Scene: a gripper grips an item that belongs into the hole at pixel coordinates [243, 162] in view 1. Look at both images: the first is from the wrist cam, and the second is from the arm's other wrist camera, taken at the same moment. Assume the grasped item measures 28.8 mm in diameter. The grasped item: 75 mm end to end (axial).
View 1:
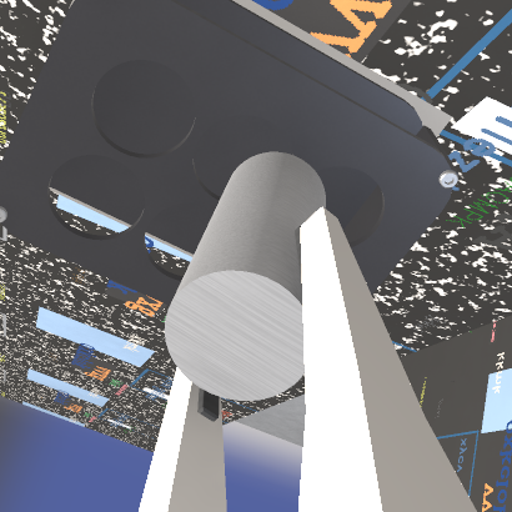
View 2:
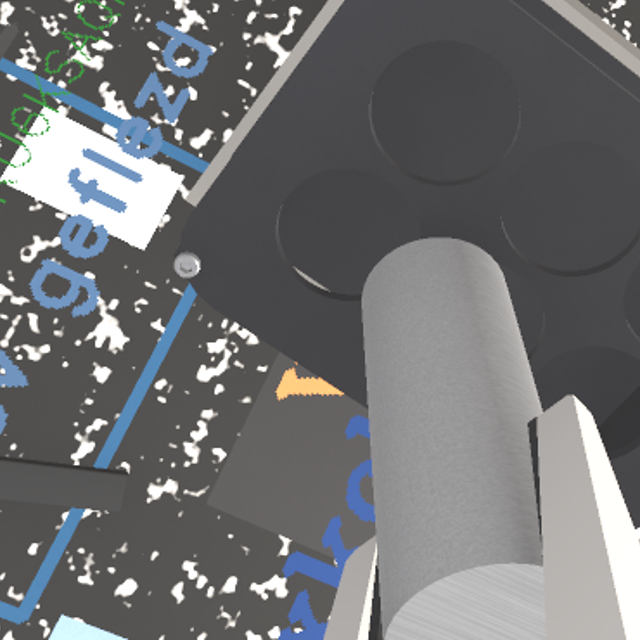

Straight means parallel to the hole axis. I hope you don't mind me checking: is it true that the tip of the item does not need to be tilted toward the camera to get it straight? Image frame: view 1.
No
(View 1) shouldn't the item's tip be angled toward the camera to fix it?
yes
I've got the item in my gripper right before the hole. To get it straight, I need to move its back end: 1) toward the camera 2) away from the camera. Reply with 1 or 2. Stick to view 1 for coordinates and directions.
2
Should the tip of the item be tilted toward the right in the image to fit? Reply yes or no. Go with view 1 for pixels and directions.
no
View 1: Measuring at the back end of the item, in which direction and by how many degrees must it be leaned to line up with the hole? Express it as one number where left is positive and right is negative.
-8°
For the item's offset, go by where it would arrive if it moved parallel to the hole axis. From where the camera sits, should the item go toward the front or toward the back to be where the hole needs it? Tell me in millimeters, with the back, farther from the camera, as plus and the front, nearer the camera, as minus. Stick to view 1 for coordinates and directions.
-9.3 mm
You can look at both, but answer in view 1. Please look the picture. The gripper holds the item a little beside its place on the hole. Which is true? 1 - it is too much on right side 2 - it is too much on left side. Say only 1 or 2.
1
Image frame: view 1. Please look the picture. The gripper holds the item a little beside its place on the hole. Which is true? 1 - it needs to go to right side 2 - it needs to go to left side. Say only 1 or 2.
2
